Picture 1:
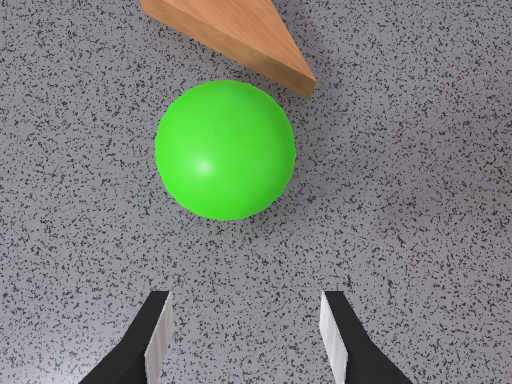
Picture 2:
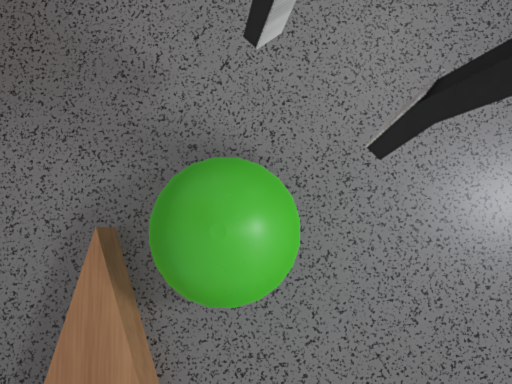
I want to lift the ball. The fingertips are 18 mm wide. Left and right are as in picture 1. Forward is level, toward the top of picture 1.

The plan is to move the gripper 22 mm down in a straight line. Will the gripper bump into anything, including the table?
No
